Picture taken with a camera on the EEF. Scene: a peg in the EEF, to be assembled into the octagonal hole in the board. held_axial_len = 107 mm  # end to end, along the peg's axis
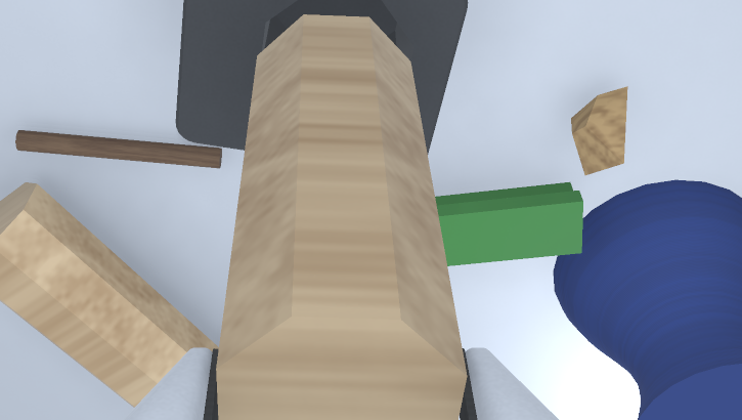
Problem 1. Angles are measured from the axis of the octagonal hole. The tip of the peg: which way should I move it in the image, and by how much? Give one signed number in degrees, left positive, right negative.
-2°
